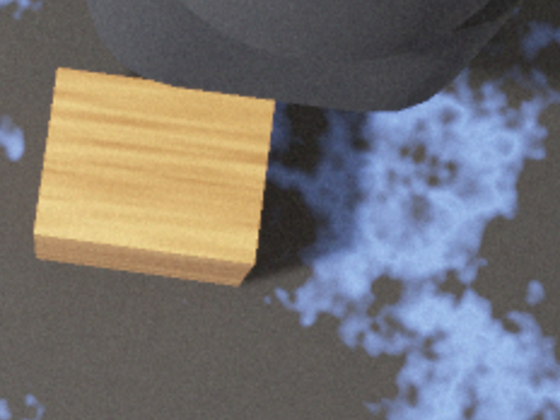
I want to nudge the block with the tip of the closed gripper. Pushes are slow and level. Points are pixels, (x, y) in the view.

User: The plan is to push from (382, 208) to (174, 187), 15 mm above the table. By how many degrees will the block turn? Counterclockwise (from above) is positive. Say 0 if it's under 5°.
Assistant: 0

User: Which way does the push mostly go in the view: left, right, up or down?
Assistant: left
